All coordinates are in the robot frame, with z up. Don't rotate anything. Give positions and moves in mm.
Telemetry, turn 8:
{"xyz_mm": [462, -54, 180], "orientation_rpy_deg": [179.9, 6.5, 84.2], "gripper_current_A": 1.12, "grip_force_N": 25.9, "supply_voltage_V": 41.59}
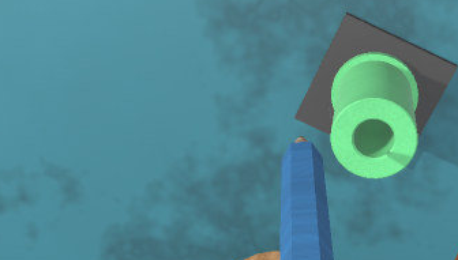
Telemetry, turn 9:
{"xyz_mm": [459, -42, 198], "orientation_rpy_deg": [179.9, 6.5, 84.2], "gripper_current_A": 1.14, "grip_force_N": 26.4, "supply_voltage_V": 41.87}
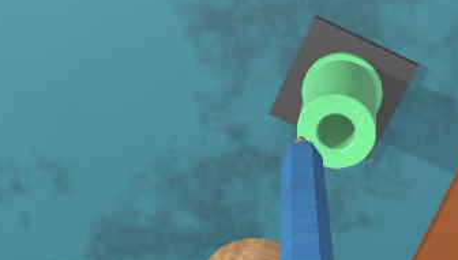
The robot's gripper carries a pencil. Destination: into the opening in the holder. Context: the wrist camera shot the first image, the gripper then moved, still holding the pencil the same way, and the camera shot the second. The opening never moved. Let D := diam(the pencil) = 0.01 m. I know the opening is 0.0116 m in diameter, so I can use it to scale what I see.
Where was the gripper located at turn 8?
[462, -54, 180]
